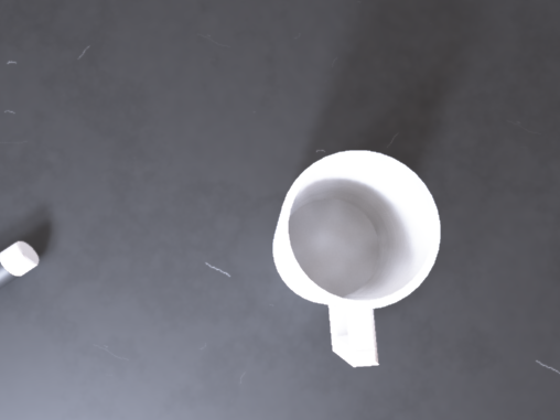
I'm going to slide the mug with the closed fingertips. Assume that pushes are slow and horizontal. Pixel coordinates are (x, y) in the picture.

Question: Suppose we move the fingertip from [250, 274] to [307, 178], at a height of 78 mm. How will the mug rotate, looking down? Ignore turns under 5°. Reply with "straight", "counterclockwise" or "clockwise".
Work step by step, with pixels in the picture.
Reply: In the picture, it goes mostly up.
The center of mass is at [339, 252]. Projected to the push's height, it's at [356, 243].
The push's line passes left of the center of mass.
Pushing up, left of the center of mass, turns it clockwise.
Answer: clockwise
